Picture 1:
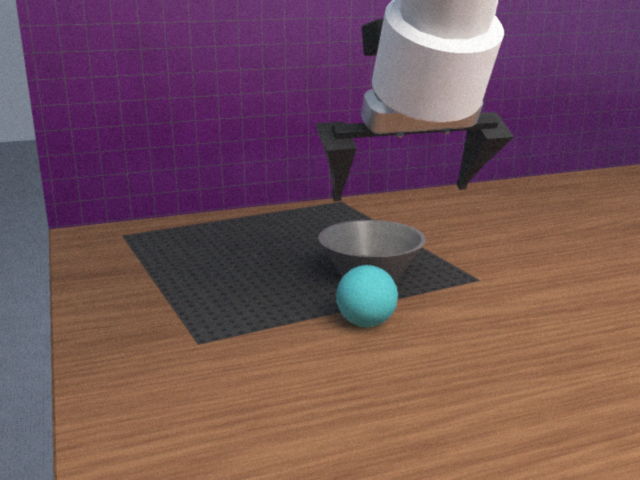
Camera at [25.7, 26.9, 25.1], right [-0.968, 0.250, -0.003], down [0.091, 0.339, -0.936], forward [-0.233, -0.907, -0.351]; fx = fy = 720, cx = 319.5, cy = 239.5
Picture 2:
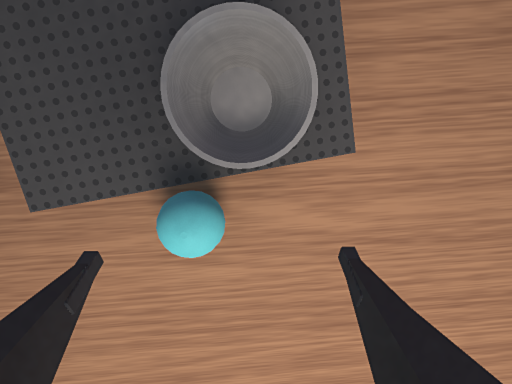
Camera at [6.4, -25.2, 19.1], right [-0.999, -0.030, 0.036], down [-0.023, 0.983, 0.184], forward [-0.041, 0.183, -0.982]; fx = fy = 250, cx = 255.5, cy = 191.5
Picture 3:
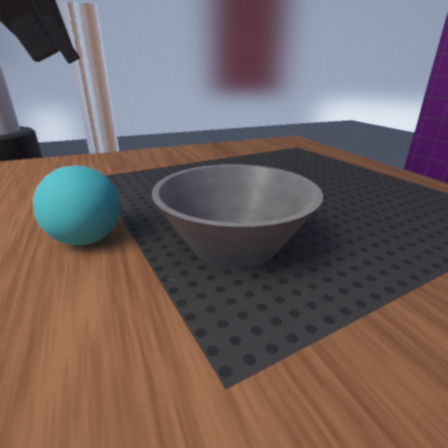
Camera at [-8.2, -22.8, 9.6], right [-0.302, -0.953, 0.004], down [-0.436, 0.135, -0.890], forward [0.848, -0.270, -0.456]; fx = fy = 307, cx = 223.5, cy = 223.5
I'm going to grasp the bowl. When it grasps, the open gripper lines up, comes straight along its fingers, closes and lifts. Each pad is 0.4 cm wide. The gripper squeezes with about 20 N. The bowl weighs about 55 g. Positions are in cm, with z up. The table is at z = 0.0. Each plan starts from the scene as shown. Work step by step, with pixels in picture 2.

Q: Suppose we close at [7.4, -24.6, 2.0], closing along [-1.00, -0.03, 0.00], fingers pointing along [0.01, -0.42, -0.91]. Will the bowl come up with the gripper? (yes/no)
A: Open fingertips: [162, 154] and [300, 153]
Their height above the table: 2.0 cm
Way in: clear.
The fingers overlap it by 1.8 cm from their tips.
They only catch its edge, so the first finger pushes it aside.
Answer: no

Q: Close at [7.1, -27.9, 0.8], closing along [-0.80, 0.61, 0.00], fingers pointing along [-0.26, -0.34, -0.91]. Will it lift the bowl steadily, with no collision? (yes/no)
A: Open fingertips: [183, 58] and [288, 147]
Their height above the table: 0.8 cm
Way in: clear.
The fingers overlap it by 3.1 cm from their tips.
Width at the pads: 8.7 cm
Once gripped, the pads press on it about 10° from head-on.
Weight: about 55 g
Center of mass: [240, 96]
The pads can hold that.
Answer: yes
